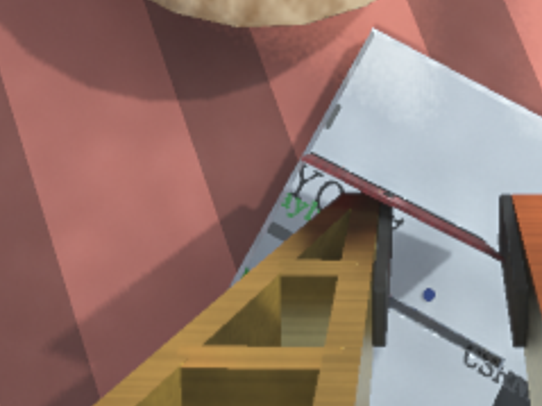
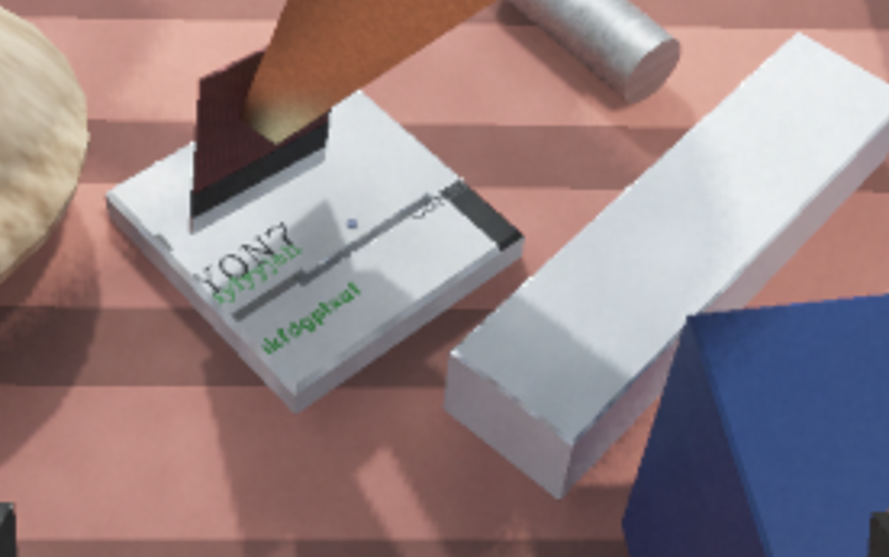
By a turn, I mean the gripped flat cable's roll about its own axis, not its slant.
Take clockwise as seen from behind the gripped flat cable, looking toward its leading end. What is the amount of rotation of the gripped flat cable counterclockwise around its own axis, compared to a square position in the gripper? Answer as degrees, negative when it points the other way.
-25.9
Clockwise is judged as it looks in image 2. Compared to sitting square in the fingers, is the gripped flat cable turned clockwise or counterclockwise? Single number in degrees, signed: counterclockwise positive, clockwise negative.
-25.9
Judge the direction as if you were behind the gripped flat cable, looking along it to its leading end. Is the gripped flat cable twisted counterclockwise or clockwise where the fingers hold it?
Clockwise
